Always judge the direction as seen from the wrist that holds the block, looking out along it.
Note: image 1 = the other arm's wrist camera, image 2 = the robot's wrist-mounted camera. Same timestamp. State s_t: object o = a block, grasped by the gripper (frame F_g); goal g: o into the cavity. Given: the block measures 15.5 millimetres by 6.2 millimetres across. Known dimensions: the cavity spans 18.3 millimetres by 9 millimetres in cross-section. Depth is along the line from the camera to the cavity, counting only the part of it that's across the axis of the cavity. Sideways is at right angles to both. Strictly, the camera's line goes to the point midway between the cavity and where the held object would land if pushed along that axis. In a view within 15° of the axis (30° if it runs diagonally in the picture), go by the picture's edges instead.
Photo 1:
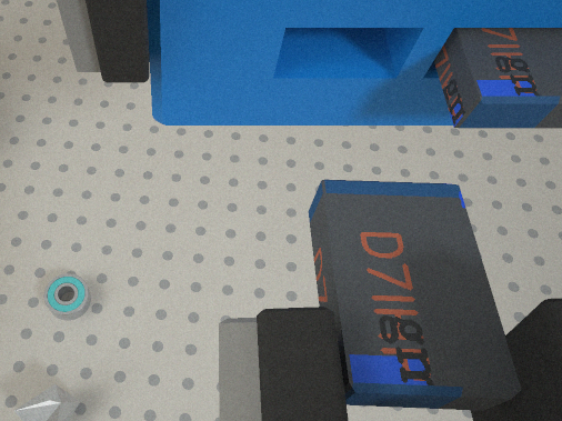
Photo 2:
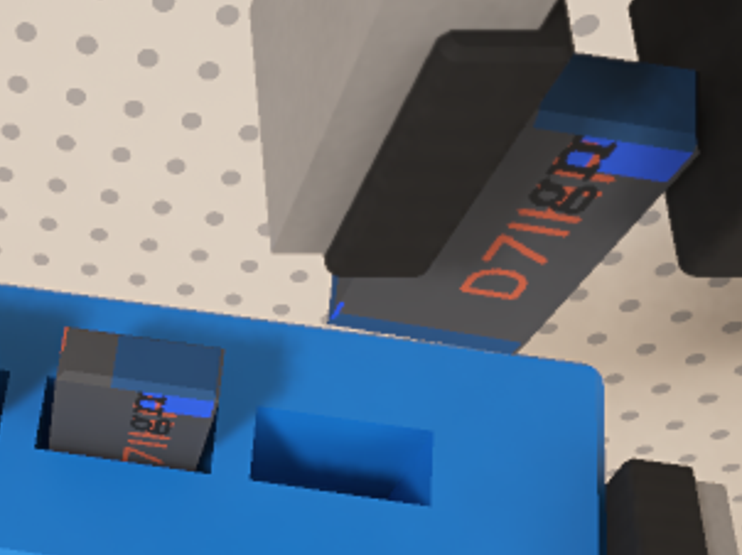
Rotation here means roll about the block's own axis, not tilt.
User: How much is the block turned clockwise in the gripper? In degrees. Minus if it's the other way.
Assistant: 11
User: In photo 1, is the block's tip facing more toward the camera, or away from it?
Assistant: Away
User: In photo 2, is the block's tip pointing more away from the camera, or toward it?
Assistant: Away
